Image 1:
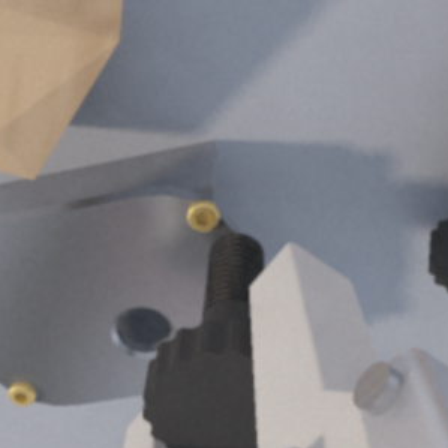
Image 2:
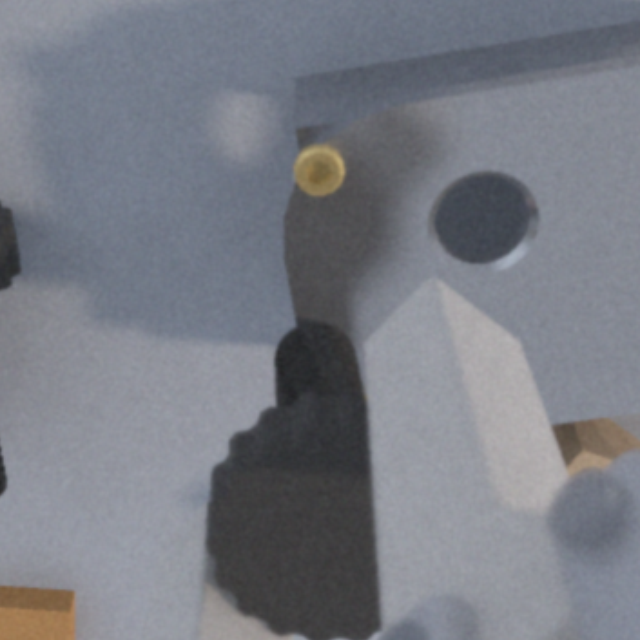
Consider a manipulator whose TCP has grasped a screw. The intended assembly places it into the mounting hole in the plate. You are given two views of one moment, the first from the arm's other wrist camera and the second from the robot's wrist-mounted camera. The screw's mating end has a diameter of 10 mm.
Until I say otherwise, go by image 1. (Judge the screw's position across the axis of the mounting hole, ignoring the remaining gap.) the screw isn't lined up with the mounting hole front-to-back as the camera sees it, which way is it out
forward, toward the camera
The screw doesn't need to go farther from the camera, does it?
Yes, it does.
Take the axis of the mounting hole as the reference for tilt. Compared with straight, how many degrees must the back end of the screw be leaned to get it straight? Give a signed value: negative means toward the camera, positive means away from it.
-4°
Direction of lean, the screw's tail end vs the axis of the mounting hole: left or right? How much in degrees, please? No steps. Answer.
left, 1 degree
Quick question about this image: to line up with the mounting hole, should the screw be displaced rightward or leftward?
It should be displaced leftward.
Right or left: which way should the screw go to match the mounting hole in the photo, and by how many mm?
Left, 15.6 mm
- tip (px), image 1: (236, 255)
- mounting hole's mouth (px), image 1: (143, 333)
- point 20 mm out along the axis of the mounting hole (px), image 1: (131, 403)
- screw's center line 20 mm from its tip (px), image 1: (232, 328)
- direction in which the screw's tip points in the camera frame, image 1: [0.07, -0.66, 0.75]
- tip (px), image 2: (314, 358)
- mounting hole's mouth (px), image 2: (483, 224)
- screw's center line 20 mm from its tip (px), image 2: (325, 440)
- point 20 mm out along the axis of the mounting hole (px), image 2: (510, 305)
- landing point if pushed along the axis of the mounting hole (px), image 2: (314, 356)
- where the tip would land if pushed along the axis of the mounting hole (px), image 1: (236, 253)
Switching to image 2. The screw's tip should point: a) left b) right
b
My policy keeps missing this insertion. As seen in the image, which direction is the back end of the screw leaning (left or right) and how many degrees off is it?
Right, 3 degrees
